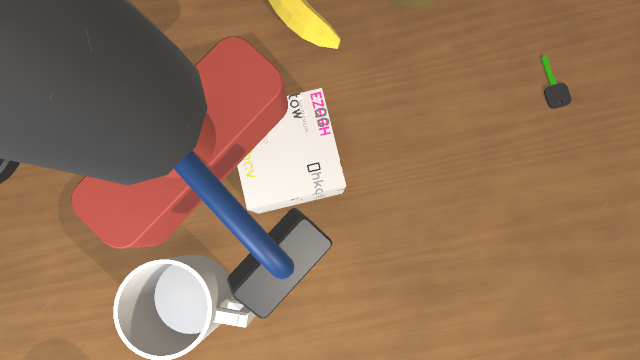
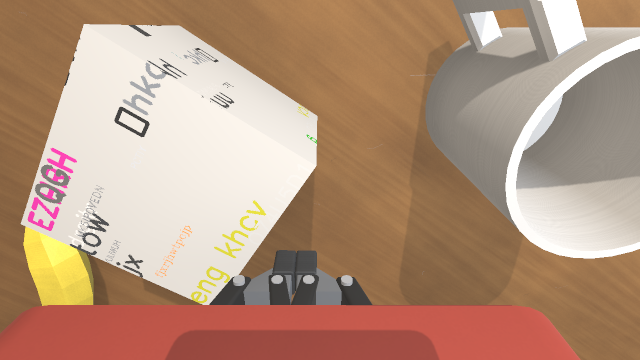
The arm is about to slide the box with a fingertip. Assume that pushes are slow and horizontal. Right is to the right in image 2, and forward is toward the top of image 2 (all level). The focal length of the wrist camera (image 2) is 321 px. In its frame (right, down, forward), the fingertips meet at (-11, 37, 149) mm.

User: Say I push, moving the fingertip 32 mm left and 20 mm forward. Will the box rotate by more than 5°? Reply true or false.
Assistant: false

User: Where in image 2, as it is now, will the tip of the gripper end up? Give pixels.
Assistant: (221, 224)

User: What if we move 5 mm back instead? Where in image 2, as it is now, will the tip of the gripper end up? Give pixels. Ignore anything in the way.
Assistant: (297, 269)

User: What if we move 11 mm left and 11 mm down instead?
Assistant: (276, 246)
